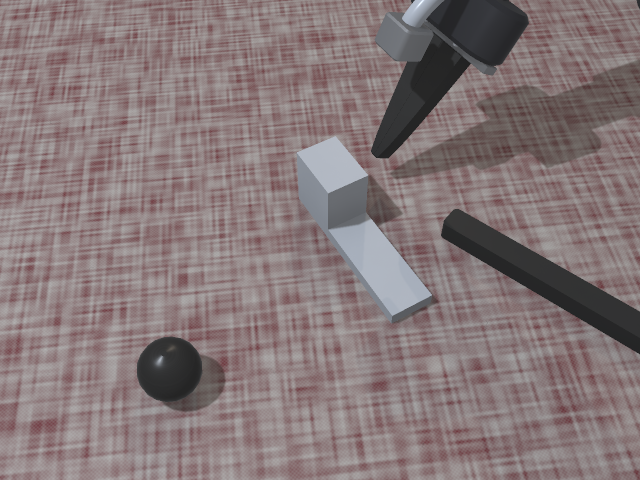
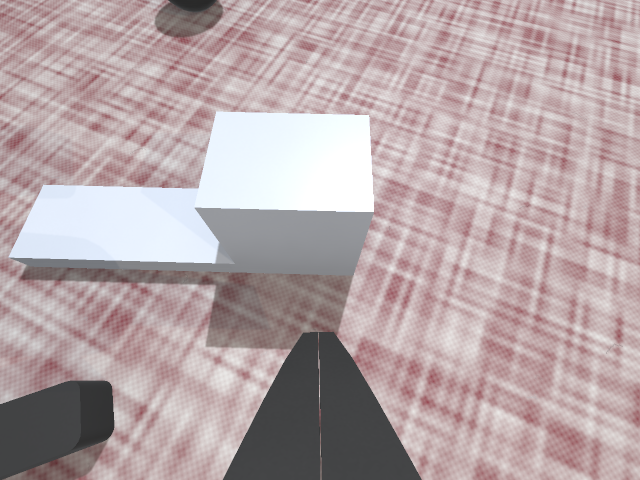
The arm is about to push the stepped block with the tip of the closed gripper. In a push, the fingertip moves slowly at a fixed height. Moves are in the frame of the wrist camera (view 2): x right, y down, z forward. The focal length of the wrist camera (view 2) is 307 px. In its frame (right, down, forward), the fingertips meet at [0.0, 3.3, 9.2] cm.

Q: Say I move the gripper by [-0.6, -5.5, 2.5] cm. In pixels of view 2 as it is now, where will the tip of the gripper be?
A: [302, 183]

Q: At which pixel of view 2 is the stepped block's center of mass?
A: [247, 212]

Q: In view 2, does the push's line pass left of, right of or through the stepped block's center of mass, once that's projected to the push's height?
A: Right of it

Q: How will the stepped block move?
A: It slides, and turns counterclockwise by about 25° (seen from above).

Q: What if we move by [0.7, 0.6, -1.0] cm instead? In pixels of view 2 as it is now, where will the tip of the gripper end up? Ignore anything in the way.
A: [345, 386]

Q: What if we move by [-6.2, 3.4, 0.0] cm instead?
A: [109, 465]
